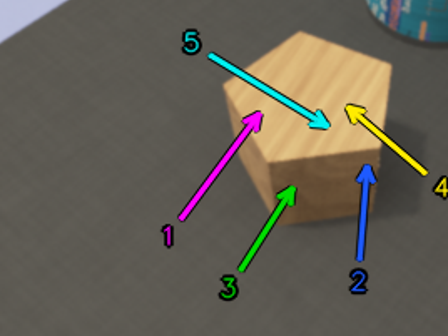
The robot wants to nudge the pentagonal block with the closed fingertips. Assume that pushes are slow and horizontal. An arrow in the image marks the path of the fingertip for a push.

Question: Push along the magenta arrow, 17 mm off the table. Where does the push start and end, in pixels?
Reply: From (181, 218) to (258, 114)

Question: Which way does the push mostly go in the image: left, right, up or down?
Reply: up

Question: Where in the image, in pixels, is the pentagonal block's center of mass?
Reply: (314, 133)

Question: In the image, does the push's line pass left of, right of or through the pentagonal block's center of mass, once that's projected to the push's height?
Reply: Left of it

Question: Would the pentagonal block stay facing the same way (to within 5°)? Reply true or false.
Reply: false
